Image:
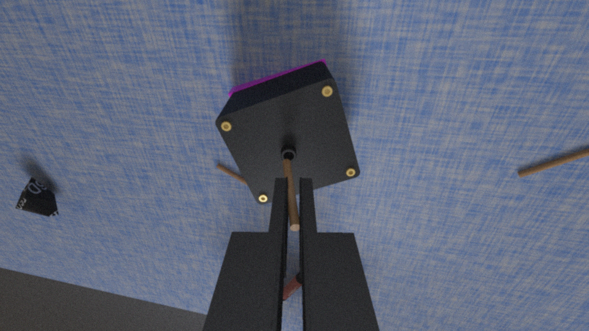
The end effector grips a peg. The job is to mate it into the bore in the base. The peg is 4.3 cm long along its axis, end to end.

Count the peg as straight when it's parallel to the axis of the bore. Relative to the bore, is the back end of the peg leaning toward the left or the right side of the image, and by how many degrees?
Toward the right side, 5 degrees

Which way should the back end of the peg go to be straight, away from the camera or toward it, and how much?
Toward the camera, 7 degrees.

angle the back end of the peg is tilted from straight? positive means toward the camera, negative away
-7°

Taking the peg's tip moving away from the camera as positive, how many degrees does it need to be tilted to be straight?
7°

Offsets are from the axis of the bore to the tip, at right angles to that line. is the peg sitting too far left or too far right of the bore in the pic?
too far left

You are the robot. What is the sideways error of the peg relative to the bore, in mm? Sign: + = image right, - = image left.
-1.1 mm

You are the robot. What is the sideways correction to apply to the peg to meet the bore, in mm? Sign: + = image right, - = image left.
+1.1 mm
